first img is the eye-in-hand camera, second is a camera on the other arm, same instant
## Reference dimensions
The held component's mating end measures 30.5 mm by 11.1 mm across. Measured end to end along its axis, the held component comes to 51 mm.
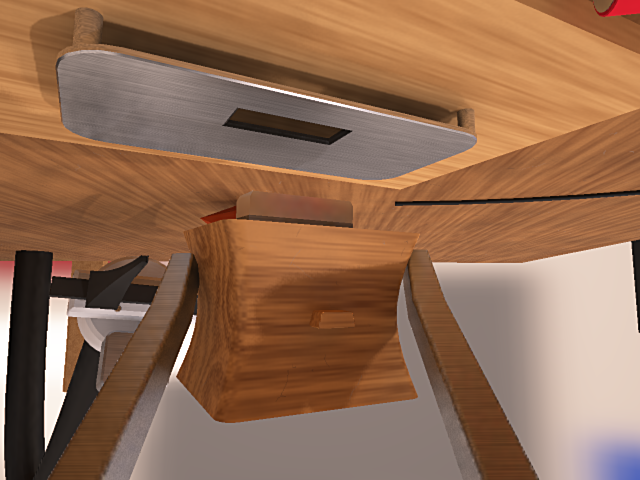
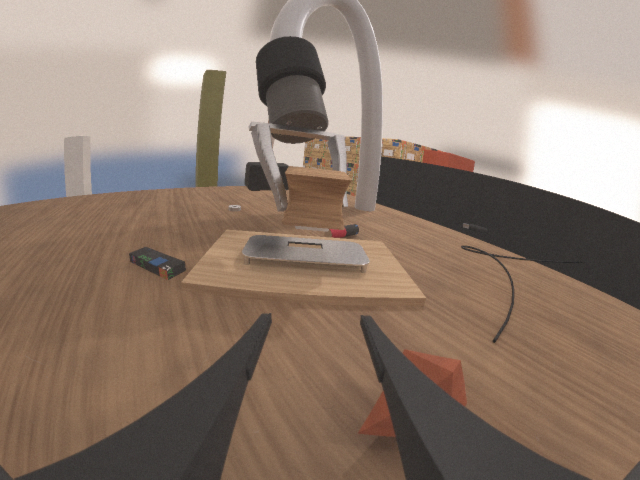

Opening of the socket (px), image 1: (288, 128)
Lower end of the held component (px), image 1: (296, 198)
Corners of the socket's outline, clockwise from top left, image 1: (239, 109), (348, 131), (328, 143), (226, 125)
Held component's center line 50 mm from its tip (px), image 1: (290, 381)
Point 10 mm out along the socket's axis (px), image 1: (287, 164)
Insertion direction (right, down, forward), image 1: [0.01, -0.99, 0.13]
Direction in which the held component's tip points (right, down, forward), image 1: [0.03, -1.00, 0.07]
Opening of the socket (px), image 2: (305, 244)
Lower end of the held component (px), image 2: (311, 228)
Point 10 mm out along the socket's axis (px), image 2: (306, 234)
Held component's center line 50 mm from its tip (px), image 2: (317, 173)
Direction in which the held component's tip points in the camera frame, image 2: [-0.11, 0.93, 0.36]
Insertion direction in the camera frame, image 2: [-0.10, 0.95, 0.30]
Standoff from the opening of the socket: 18 mm
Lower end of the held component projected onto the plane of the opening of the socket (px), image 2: (309, 246)
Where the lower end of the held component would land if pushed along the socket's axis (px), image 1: (296, 135)

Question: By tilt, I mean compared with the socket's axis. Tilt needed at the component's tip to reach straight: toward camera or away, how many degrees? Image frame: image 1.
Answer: Away, 4°

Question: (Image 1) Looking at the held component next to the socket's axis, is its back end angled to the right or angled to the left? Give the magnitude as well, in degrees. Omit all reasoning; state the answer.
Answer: Left, 1°

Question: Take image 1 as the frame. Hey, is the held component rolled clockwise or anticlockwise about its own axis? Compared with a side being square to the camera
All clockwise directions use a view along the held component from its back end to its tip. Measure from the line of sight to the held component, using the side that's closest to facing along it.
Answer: Clockwise

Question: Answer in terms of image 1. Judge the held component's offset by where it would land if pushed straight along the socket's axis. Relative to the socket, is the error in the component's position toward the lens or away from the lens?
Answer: Away from the lens

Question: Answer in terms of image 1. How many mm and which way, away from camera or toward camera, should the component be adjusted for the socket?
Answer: 5 mm toward the camera.

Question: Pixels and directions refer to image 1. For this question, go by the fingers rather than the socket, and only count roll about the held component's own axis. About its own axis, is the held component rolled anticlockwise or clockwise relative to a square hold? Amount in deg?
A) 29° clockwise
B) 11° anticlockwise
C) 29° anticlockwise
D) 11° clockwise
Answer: A
